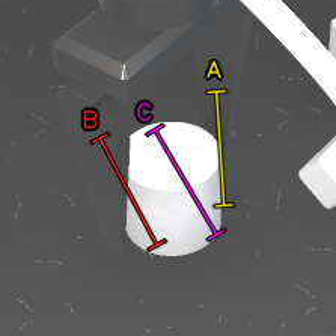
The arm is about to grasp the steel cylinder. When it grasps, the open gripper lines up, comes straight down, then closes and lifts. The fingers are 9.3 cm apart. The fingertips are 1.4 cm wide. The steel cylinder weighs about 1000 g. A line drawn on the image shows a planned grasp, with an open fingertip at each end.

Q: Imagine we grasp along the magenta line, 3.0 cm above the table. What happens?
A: It's held firmly, and lifts cleanly.
